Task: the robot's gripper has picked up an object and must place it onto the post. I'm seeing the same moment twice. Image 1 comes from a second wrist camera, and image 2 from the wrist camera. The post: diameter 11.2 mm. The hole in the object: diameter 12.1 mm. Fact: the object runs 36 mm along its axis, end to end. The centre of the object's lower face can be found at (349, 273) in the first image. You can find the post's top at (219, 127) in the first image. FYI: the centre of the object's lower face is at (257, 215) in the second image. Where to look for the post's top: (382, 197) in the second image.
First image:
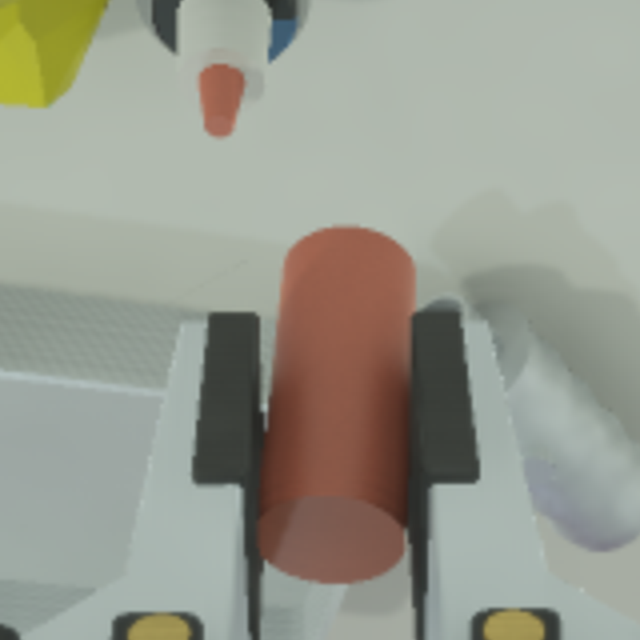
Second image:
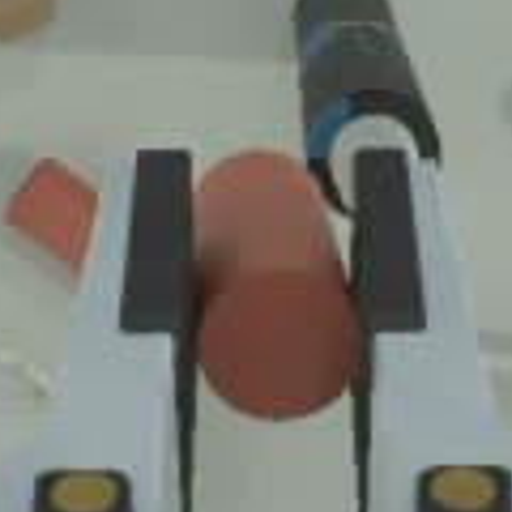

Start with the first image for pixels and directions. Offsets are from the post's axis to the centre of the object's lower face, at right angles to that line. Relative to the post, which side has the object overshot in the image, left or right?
Right
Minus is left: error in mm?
15 mm
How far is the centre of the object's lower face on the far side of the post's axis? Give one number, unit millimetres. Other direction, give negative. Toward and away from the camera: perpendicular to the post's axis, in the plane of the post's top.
3
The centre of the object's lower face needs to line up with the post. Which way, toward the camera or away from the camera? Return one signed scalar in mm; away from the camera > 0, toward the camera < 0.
-3
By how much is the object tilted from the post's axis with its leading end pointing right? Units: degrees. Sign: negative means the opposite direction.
4
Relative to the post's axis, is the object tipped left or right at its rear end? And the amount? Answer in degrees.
4° left
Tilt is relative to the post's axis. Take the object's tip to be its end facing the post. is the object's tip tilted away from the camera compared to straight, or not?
yes
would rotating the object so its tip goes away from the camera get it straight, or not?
no
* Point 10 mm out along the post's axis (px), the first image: (216, 190)
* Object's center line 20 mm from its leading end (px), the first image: (339, 413)
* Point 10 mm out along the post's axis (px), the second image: (388, 221)
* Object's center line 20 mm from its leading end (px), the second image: (269, 281)
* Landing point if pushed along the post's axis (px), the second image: (258, 169)
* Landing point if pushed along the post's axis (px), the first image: (348, 149)
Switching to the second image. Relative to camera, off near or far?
Near
